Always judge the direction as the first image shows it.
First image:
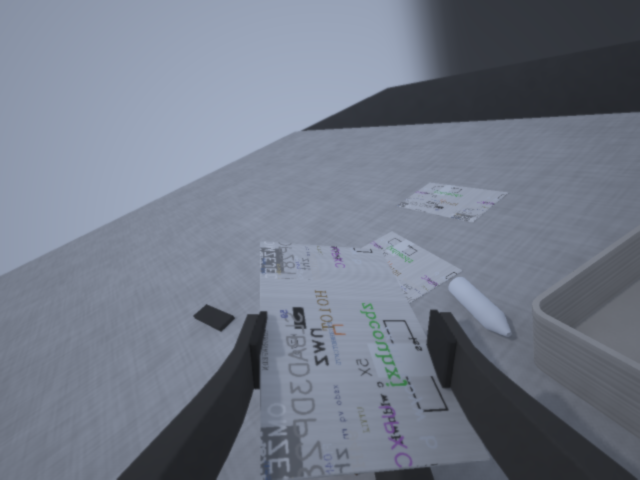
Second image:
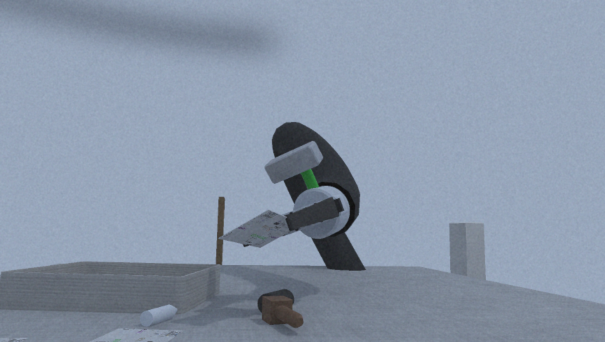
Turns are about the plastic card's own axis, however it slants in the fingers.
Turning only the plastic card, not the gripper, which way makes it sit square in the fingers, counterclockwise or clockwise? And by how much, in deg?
11.9° counterclockwise
